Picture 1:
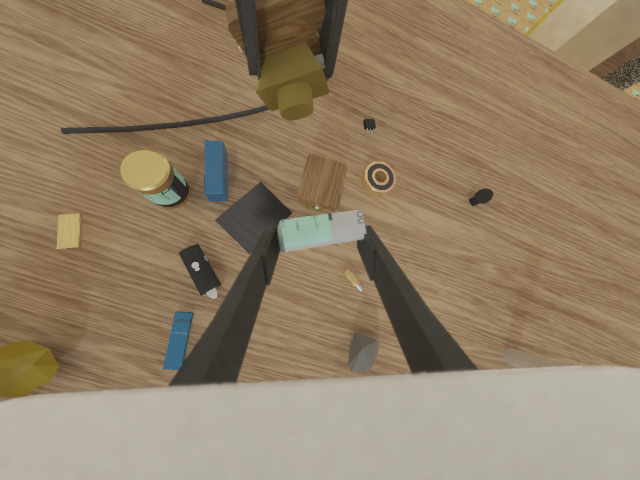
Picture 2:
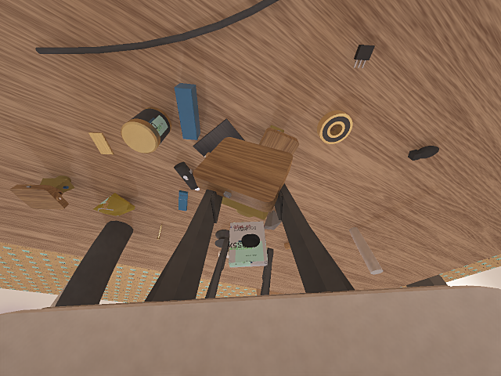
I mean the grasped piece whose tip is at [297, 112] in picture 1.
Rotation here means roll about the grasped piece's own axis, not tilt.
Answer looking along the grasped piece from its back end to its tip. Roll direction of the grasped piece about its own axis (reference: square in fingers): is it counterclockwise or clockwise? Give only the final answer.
clockwise
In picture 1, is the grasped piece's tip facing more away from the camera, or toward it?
toward
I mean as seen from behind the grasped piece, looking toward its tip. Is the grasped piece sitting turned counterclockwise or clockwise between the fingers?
clockwise
